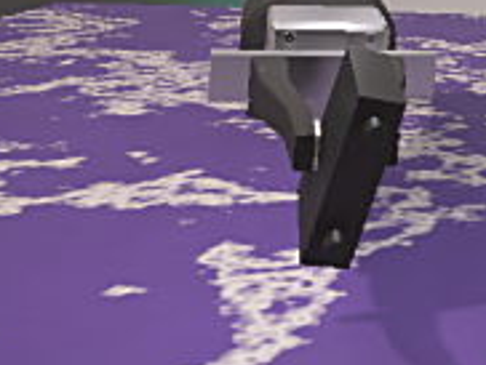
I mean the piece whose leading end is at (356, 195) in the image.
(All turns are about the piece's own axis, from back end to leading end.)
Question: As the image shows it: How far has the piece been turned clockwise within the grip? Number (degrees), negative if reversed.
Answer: 12
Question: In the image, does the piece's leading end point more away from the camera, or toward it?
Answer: toward
